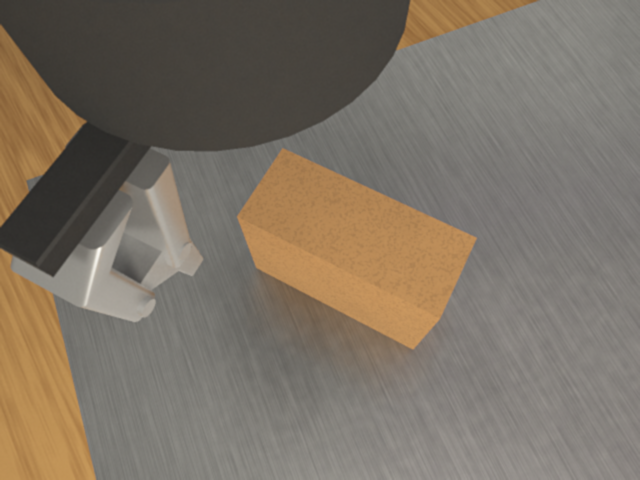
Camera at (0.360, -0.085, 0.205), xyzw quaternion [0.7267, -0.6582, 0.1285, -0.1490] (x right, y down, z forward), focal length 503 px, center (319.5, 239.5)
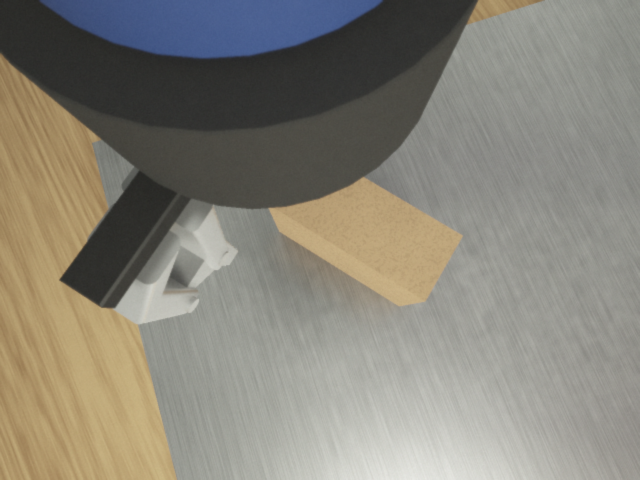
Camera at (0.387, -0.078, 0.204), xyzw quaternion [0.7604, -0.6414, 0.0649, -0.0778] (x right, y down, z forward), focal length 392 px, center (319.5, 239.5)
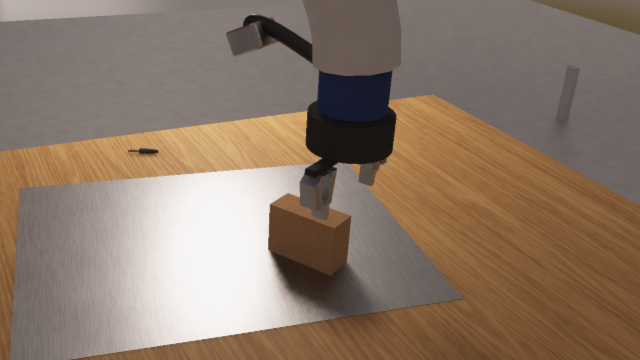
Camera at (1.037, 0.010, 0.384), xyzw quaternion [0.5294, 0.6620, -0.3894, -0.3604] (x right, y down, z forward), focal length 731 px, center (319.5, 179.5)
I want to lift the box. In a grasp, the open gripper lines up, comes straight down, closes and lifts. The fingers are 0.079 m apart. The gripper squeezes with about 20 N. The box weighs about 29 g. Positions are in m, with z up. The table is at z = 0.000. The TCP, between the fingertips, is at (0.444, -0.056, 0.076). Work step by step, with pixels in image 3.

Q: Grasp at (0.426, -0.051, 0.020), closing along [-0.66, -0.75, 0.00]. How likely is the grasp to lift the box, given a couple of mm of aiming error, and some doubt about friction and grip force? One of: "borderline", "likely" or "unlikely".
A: Open fingertips: (321, 225) and (374, 260)
Their height above the table: 0.020 m
Way in: clear.
The fingers overlap it by 0.031 m from their tips.
They meet a corner or a slope.
That's too steep for friction to hold.
Answer: unlikely
